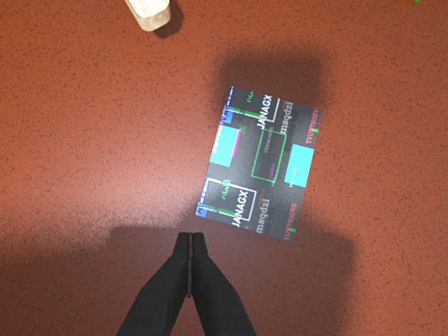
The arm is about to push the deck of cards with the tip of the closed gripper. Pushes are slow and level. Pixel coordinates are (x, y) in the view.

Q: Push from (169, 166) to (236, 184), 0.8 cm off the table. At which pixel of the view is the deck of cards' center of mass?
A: (257, 163)

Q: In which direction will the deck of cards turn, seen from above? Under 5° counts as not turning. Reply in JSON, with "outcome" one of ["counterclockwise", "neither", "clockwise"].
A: {"outcome": "counterclockwise"}
